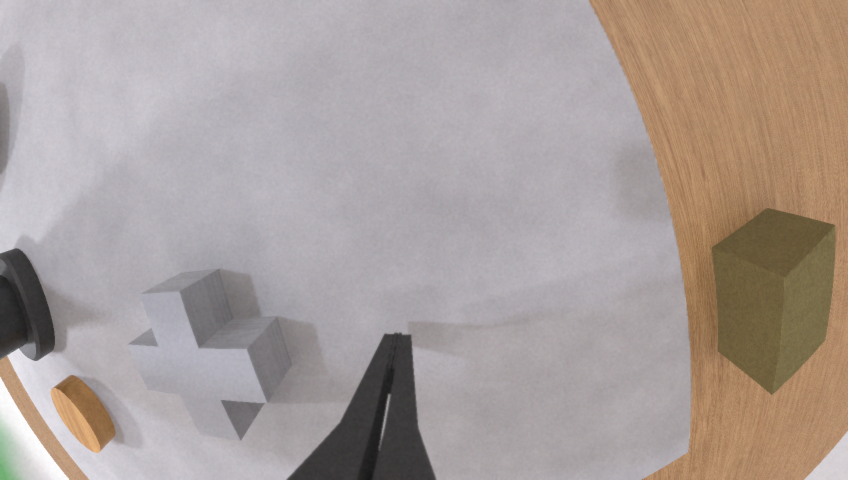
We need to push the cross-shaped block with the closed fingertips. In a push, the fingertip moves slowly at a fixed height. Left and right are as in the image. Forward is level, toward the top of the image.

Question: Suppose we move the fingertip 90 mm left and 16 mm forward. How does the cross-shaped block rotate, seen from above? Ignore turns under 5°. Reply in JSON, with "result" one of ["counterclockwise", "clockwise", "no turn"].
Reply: {"result": "counterclockwise"}

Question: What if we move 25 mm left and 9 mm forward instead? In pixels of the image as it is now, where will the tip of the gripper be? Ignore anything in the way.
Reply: (330, 320)

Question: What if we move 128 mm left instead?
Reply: (140, 318)
